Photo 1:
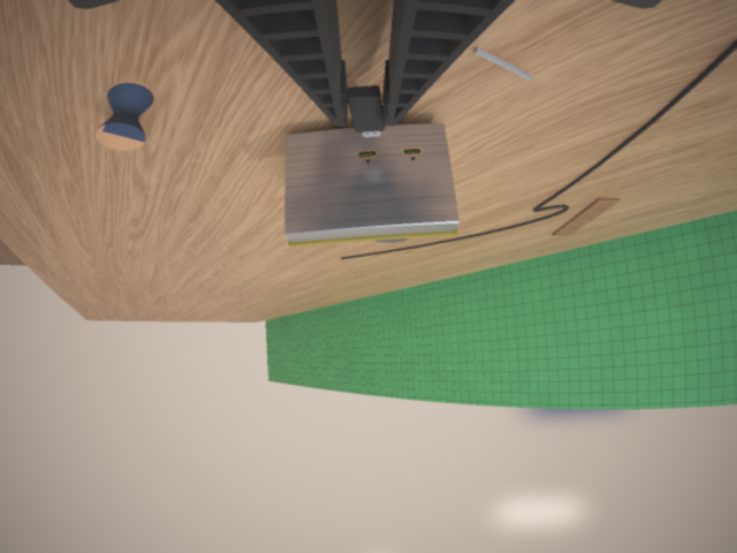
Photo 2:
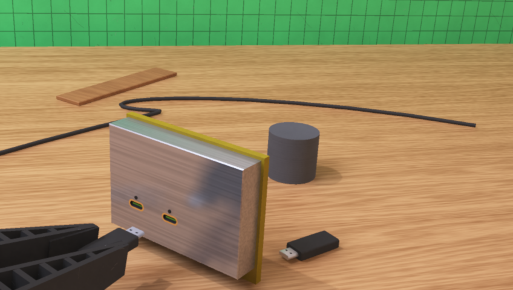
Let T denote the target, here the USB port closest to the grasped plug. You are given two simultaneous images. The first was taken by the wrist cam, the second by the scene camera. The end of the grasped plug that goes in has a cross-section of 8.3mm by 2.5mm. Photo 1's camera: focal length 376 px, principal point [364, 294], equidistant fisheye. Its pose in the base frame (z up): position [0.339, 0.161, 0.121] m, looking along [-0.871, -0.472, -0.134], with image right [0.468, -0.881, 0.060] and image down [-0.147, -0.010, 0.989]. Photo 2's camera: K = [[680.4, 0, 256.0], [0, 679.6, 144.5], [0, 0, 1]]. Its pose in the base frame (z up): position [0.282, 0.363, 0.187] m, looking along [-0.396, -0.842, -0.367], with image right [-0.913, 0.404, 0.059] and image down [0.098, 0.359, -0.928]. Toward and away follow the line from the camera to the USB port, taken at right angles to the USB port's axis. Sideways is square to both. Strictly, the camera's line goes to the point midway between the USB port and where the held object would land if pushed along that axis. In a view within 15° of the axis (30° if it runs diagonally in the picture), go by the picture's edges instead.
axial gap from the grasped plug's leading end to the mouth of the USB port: 19.2 mm
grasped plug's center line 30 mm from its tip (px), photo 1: [364, 97]
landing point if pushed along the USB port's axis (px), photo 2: [165, 217]
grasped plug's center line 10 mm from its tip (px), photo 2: [124, 239]
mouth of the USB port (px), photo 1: [367, 154]
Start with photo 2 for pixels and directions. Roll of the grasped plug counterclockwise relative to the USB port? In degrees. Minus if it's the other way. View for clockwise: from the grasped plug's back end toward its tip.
-3.5
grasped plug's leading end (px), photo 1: [371, 134]
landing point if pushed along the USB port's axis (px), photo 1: [372, 154]
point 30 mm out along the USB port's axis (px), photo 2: [126, 241]
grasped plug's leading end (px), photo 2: [138, 231]
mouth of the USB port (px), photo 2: [169, 219]
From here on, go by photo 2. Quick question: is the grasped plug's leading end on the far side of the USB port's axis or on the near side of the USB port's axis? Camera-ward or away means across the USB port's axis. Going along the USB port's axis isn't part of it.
far side
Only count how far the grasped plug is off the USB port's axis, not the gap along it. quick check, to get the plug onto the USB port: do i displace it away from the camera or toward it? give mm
toward the camera, 2.0 mm
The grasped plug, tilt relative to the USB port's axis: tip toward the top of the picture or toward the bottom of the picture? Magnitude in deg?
up, 2.0°
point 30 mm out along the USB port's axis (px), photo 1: [364, 122]
